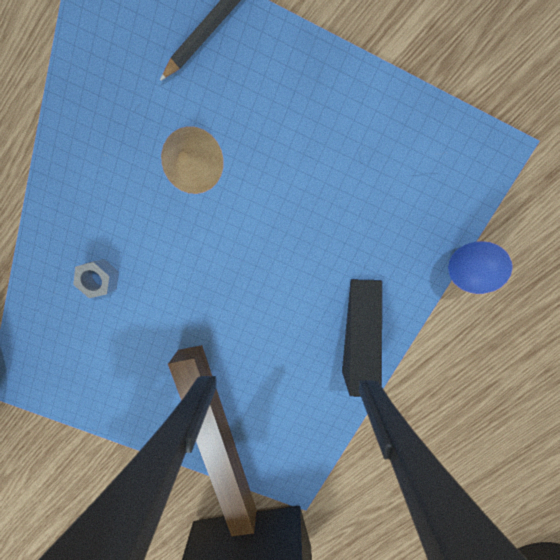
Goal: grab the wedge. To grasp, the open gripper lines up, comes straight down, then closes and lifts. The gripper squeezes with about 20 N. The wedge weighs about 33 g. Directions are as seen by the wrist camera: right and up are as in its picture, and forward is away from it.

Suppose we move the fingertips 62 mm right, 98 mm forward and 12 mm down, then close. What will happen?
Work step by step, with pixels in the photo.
Open fingertips: (323, 352) and (403, 354)
Their height above the table: 17 mm
Way in: clear.
The fingers overlap it by 7 mm from their tips.
Width at the pads: 23 mm
Once gripped, the pads press on it head-on.
Weight: about 33 g
Center of mass: (362, 347), 2 mm horizontally from the middle of where it's gripped
The pads can hold that.
Answer: It's held firmly, and lifts cleanly.
